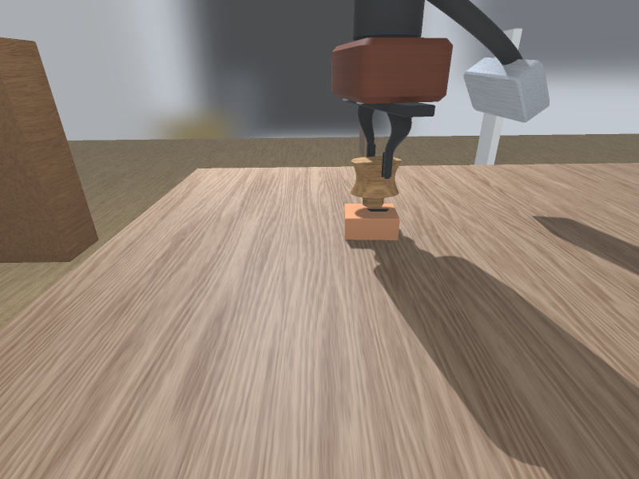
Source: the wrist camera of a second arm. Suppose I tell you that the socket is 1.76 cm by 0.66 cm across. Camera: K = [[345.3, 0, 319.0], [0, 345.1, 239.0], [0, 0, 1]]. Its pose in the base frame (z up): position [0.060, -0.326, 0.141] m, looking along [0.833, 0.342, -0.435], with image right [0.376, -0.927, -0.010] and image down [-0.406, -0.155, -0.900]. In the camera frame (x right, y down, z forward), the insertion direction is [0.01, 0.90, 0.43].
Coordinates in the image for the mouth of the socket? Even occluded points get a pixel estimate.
[378, 210]

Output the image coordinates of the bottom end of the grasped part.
[373, 205]

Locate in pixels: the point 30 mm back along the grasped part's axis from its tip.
[376, 168]

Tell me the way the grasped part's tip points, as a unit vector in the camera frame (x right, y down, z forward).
[0.01, 0.90, 0.43]

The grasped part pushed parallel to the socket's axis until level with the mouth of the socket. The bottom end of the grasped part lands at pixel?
[373, 207]

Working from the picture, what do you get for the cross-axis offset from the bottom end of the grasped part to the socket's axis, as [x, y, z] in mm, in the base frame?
[-3.6, -4.7, 0.0]

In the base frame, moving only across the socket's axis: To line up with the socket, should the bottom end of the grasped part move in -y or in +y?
-y

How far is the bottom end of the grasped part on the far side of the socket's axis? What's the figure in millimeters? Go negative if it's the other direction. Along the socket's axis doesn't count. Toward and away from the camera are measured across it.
4.5

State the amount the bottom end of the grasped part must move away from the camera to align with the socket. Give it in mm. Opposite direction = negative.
-4.5

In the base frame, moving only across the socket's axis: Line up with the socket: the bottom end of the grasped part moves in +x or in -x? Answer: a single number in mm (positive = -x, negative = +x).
3.6
